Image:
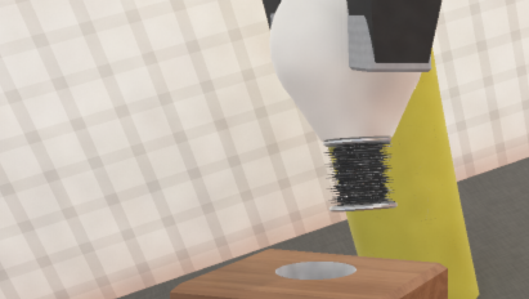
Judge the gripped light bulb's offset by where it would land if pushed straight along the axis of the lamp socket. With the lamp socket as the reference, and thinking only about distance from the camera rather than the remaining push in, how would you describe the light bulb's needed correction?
Closer to the camera
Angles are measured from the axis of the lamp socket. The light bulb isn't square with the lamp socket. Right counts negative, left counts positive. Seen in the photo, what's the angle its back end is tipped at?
3°
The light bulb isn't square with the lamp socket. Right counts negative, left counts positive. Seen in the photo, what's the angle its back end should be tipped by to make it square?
-3°
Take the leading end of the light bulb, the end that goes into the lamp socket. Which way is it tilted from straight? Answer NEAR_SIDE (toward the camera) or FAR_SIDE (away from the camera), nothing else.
NEAR_SIDE
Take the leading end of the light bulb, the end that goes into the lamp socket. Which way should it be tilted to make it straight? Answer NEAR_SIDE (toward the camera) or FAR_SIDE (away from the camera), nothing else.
FAR_SIDE
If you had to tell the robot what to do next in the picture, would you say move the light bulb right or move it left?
I'd say move it left.
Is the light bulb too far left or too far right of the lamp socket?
right
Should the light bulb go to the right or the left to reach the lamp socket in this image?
The left
